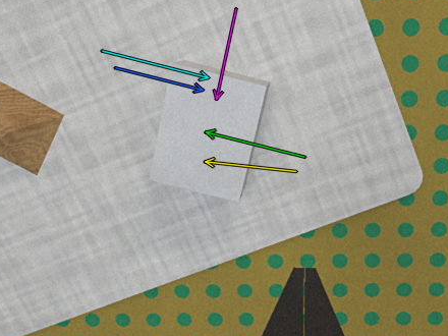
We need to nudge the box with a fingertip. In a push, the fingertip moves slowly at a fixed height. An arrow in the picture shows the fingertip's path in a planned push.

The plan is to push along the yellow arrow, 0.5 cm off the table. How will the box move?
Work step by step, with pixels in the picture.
The push goes from (296, 171) to (205, 161).
In the picture, it goes mostly left.
The center of mass is at (211, 129). Projected to the push's height, it's at (214, 126).
The push's line passes below the center of mass.
Pushing left, below the center of mass, turns it clockwise.
Answer: It slides, and turns clockwise by about 35° (seen from above).
